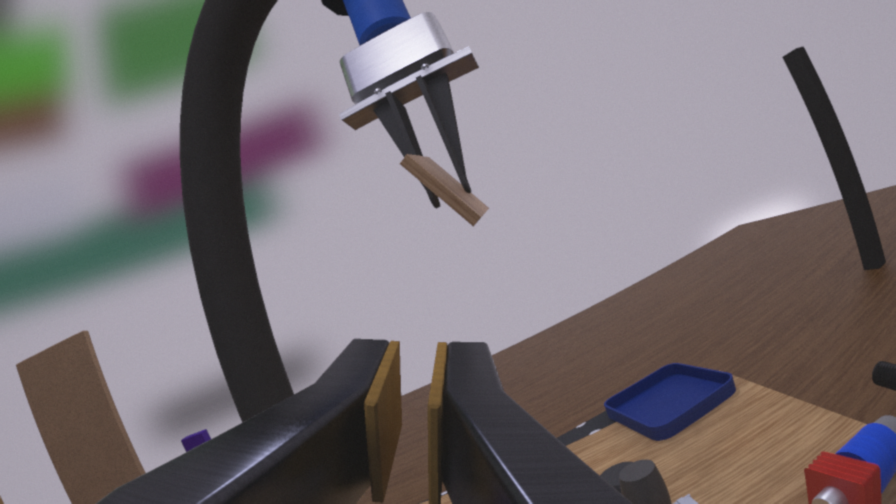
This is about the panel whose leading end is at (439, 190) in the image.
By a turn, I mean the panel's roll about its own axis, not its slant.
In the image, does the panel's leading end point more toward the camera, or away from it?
Toward
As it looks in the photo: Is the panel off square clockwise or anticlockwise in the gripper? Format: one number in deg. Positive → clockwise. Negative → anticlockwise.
-25.0
